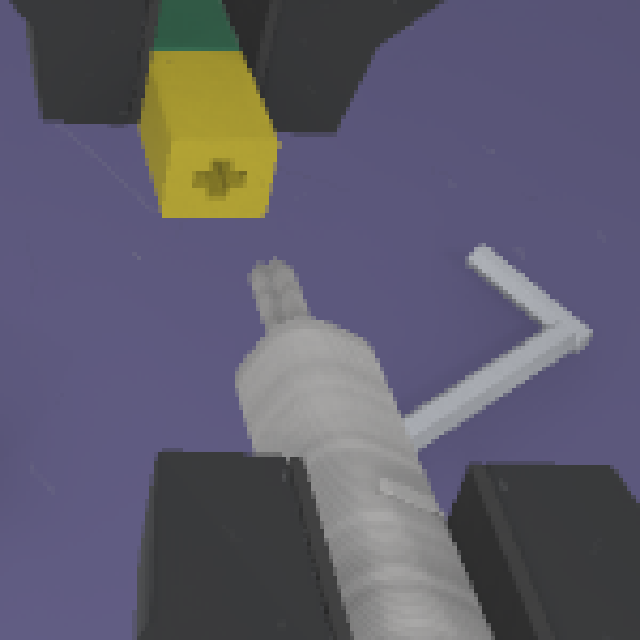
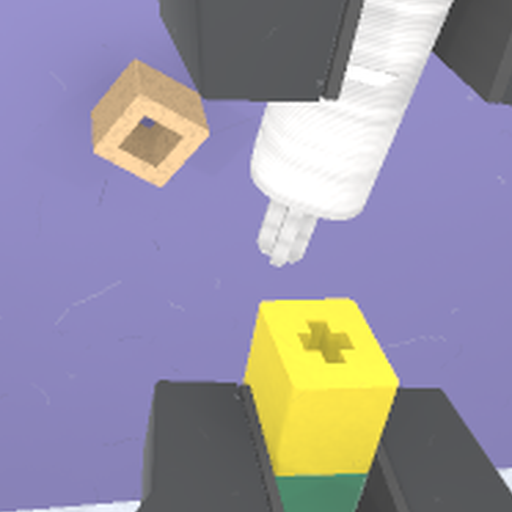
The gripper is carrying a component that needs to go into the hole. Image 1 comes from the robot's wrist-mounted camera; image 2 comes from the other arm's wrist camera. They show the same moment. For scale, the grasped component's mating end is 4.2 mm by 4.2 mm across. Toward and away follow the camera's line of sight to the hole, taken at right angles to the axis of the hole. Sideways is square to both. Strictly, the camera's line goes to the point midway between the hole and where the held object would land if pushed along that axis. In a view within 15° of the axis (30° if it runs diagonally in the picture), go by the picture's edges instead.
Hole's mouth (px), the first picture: [219, 179]
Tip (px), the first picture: [269, 270]
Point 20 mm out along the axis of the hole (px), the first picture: [282, 366]
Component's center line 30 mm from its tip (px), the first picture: [379, 587]
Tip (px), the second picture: [276, 254]
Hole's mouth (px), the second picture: [325, 341]
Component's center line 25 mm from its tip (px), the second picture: [351, 52]
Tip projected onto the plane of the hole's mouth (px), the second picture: [267, 297]
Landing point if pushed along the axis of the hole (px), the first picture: [251, 221]
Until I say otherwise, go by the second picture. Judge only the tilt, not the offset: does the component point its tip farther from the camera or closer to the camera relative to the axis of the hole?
Farther
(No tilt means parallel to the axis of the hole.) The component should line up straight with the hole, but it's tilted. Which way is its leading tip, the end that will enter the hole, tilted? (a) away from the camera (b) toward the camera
a
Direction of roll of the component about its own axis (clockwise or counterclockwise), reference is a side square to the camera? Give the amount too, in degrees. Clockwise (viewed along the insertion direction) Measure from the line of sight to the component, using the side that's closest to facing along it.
Counterclockwise, 7.3 degrees
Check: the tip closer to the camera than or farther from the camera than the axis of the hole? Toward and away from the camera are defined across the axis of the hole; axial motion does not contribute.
Farther
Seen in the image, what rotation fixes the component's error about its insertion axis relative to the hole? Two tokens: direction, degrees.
anticlockwise 26.2
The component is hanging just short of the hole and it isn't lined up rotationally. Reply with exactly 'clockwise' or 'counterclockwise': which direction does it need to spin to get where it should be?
counterclockwise
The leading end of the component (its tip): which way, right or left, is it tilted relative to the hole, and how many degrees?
Left, 5.4°
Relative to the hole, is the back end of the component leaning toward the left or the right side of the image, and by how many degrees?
Toward the right side, 5.4 degrees
